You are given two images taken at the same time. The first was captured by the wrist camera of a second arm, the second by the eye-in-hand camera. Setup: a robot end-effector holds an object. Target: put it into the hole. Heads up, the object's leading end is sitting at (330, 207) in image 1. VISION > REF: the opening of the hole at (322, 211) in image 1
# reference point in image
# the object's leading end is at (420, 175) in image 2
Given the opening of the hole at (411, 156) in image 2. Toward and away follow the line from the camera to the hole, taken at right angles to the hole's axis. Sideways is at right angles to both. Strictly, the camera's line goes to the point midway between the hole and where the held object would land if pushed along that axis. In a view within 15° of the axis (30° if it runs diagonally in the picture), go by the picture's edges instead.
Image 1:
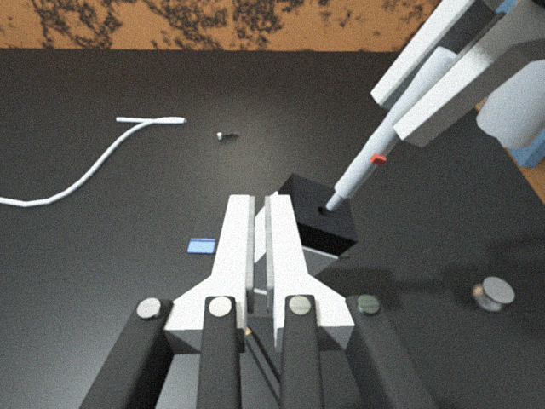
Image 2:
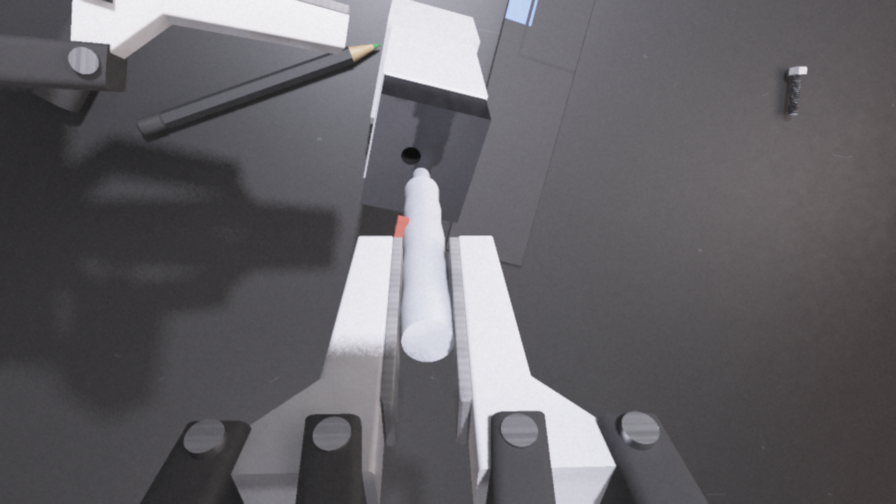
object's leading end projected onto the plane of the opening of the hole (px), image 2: (420, 174)
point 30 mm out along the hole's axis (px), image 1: (364, 170)
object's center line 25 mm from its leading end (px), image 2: (422, 210)
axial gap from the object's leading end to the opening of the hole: 0.5 mm
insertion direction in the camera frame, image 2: [-0.04, -0.61, 0.79]
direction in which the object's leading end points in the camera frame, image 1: [-0.32, 0.61, 0.73]
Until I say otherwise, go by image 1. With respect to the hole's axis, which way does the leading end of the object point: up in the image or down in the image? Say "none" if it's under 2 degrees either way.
down
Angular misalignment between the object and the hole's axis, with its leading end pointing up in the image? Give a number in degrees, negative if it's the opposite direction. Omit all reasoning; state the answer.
-6.6
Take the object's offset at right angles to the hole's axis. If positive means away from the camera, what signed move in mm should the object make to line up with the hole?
-6.5 mm
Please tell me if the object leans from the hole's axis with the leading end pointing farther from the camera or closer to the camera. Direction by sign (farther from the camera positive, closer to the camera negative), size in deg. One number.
6.5
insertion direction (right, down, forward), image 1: [-0.47, 0.58, 0.67]
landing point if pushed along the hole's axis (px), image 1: (330, 208)
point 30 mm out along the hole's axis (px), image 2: (408, 213)
